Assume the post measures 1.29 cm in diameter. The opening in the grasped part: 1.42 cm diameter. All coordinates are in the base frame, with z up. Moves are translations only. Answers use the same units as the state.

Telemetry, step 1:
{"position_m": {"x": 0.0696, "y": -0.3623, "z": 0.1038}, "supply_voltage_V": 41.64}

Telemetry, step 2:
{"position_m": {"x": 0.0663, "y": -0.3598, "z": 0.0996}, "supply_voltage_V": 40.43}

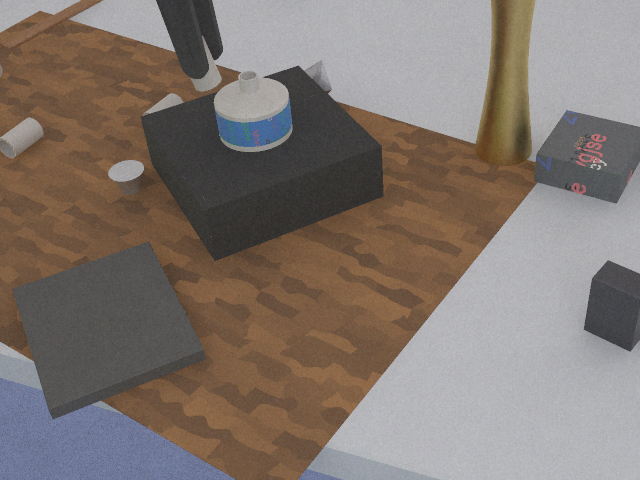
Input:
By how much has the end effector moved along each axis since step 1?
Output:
{"x": -0.0033, "y": 0.0025, "z": -0.0042}
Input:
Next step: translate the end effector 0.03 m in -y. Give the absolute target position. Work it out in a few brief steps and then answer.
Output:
Now at {"x": 0.0663, "y": -0.3598, "z": 0.0996}
Move by {"x": 0.0000, "y": -0.0300, "z": 0.0000}
x: 0.0663 + 0.0000 = 0.0663
y: -0.3598 - 0.0300 = -0.3898
z: 0.0996 + 0.0000 = 0.0996
So: {"x": 0.0663, "y": -0.3898, "z": 0.0996}
